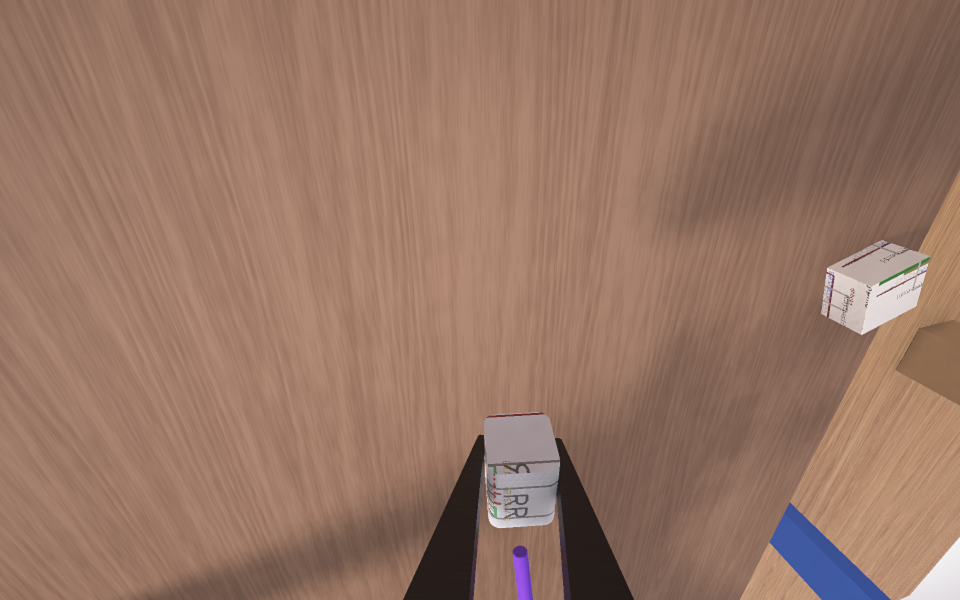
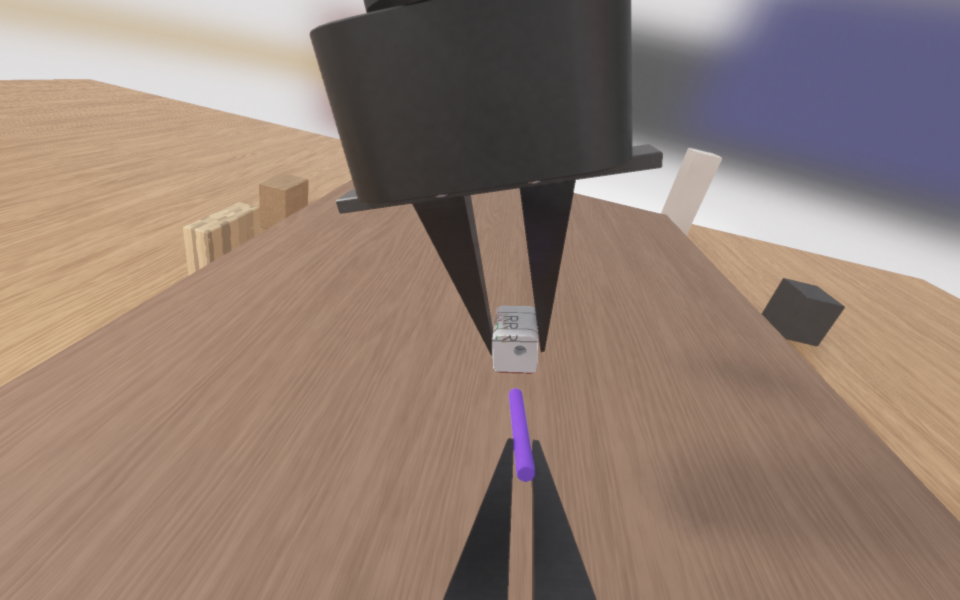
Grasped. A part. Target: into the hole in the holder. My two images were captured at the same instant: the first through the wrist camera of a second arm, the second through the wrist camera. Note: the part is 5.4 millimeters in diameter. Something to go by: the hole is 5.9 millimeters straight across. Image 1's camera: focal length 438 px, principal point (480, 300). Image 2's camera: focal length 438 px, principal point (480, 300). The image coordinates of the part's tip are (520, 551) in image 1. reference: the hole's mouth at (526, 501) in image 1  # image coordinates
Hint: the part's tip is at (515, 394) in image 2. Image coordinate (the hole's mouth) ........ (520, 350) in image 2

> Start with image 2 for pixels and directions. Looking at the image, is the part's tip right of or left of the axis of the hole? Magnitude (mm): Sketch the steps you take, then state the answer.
Tip at (515, 394), hole at (520, 350)
Gap along the axis ≈ 29.2 mm
Pushed straight in, it lands at (517, 350)
Its miss has a component of 2.8 px left
Scale that way ≈ 2.21 px/mm
Offset = 2.8 / 2.21 = 1.3 mm
So: Left, 1.3 mm

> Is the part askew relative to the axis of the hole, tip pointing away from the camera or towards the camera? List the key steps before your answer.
Tip at (515, 394)
30 mm back along its center line: (521, 436)
If it were straight, that would be at (513, 455)
The difference has a component of 16.4 px towards the camera
At about 2.1 px/mm, that's 16.4 / 2.1 = 7.8 mm
Its rear end leans asin(7.8 / 30) = 15° that way, so its tip points away from the camera
So: Away

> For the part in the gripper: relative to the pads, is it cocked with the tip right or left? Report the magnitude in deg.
Left, 5 degrees

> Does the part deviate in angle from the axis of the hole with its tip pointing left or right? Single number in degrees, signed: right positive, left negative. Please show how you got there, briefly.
Tip at (515, 394)
30 mm back along its center line: (521, 436)
If it were straight, that would be at (513, 455)
The difference has a component of 7.1 px right
At about 3.01 px/mm, that's 7.1 / 3.01 = 2.4 mm
Its rear end leans asin(2.4 / 30) = 5° that way, so its tip points left
So: -5

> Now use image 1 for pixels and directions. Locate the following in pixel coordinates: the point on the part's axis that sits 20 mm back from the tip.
(525, 593)

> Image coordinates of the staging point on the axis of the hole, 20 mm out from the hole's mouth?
(524, 536)

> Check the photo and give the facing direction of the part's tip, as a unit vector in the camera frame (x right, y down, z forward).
[-0.12, -0.95, -0.29]

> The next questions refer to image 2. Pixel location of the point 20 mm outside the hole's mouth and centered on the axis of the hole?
(519, 379)

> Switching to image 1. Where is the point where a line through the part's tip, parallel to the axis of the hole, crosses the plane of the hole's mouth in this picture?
(522, 502)
